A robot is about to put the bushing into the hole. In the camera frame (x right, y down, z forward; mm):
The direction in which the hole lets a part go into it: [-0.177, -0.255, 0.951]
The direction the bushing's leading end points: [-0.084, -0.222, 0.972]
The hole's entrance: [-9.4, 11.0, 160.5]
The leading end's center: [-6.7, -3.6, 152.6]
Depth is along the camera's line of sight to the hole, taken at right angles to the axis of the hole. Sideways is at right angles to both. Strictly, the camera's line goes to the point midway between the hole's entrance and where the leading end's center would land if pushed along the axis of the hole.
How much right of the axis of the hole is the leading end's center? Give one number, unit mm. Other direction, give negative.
8.0
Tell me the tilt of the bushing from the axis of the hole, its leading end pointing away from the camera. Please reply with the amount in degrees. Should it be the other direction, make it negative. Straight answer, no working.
4
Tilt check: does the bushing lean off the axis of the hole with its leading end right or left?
Right
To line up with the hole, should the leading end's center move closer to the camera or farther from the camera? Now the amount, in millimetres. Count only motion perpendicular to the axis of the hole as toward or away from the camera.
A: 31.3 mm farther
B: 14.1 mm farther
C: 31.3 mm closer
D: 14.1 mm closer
B
